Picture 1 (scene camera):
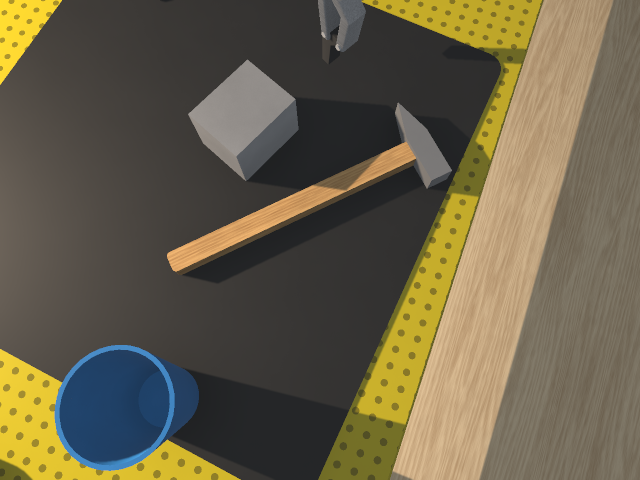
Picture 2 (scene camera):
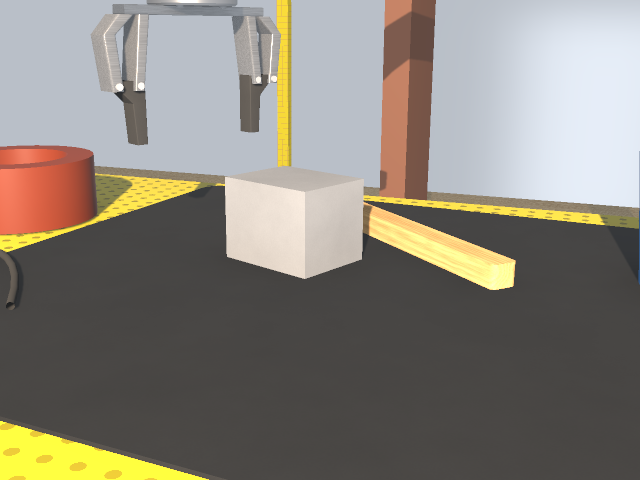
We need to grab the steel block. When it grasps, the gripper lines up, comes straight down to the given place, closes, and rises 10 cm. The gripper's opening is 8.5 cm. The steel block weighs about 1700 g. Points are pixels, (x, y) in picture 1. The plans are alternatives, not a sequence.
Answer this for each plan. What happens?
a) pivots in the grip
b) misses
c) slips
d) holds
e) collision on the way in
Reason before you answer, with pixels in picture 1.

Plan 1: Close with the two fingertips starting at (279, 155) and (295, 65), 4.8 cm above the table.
Way in: clear.
The fingers overlap it by 0.6 cm from their tips.
They meet a corner or a slope.
That's too steep for friction to hold.
Answer: c

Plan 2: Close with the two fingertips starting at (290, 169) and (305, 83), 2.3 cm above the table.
Way in: clear.
The fingers overlap it by 3.1 cm from their tips.
They meet a corner or a slope.
That's too steep for friction to hold.
Answer: c
